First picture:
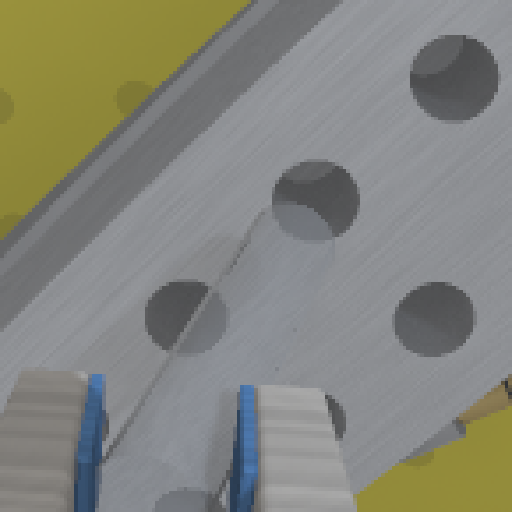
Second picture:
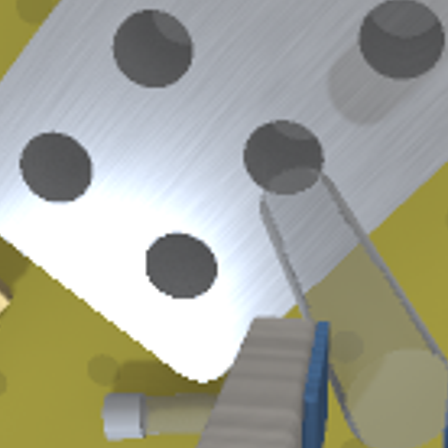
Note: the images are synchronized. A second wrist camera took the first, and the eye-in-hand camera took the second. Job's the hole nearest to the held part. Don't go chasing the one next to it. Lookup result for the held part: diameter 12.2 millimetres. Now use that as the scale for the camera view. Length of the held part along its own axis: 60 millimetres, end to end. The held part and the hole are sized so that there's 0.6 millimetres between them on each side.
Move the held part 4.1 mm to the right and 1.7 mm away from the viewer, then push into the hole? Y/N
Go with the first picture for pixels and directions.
No. Swing the held part's back end 17 degrees to the right, pivoting on its tip. Then make that move, and slide it straight in.

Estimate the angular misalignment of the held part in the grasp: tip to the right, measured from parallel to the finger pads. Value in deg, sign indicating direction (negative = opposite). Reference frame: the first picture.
16
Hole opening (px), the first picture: [315, 201]
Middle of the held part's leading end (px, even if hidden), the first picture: [293, 239]
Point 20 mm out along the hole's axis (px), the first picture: [327, 255]
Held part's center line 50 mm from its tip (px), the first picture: [179, 447]
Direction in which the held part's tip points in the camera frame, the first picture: [0.35, -0.59, 0.73]
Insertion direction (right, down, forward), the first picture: [0.06, -0.57, 0.82]
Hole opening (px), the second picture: [283, 158]
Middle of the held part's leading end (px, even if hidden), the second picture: [298, 203]
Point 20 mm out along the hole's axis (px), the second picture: [266, 207]
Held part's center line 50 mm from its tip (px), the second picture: [379, 356]
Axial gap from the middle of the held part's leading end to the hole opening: 16.8 mm
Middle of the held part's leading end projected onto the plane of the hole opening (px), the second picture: [310, 162]
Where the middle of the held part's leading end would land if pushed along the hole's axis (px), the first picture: [287, 196]
